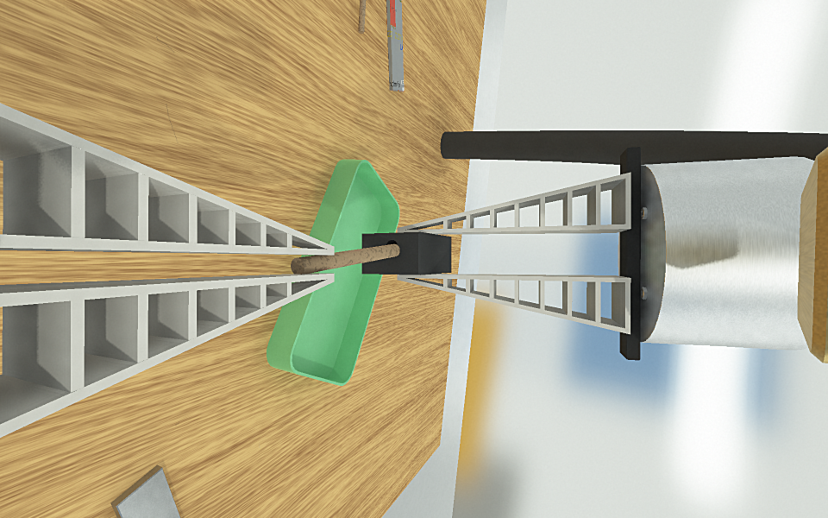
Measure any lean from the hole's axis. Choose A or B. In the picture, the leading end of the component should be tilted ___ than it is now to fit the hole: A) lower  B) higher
A
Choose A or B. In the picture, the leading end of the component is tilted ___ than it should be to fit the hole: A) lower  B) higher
B
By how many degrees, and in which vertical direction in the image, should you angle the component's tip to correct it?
6° down
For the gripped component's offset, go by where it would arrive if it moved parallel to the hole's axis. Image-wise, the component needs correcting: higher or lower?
Higher
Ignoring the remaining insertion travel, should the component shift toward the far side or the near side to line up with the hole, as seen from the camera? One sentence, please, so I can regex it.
It should shift toward the far side.
